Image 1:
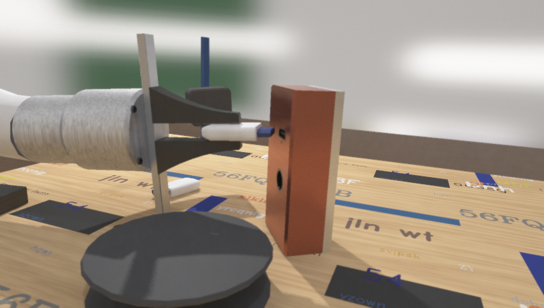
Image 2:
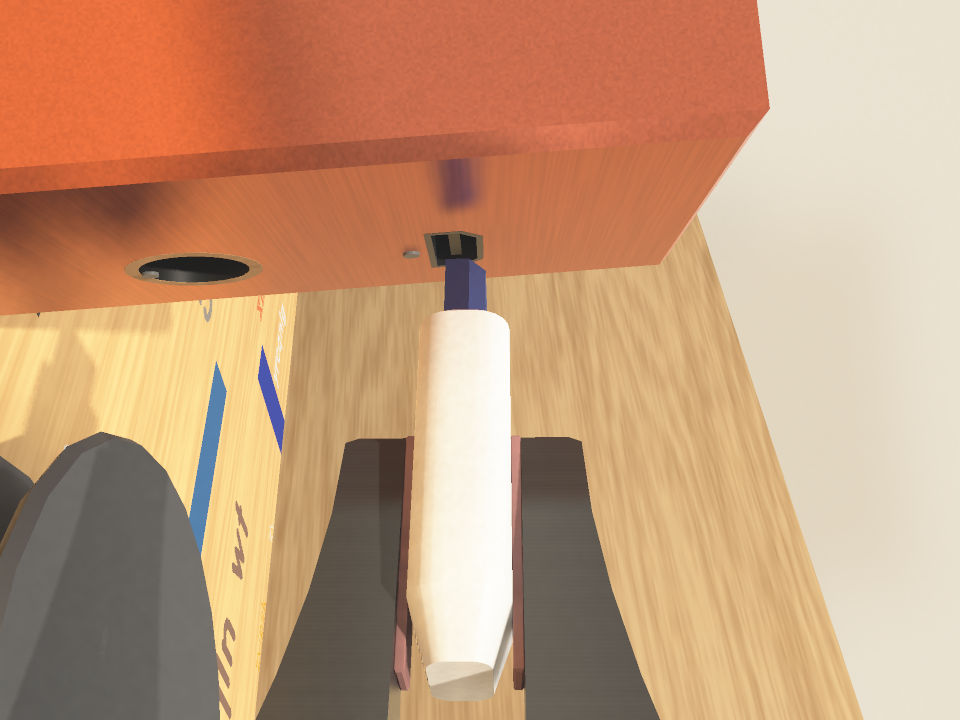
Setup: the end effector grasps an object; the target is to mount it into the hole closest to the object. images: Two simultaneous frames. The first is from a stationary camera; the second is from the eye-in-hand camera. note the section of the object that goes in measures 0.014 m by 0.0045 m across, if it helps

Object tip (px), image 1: x=272, y=131
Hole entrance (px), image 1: x=282, y=133
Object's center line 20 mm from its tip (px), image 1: x=242, y=131
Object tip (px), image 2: x=467, y=295
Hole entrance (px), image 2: x=455, y=249
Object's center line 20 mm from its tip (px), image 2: x=465, y=441
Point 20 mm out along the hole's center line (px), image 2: x=467, y=414
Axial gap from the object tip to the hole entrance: 5.9 mm
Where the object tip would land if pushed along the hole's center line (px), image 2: x=464, y=247
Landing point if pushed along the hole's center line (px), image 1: x=281, y=131
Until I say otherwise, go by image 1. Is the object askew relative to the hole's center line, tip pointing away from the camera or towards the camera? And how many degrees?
27° towards
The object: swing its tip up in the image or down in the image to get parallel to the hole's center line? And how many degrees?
1° up
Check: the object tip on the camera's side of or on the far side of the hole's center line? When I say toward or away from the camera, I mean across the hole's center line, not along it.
Far side
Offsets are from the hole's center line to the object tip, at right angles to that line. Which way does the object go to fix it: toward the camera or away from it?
Toward the camera, 0.6 mm.
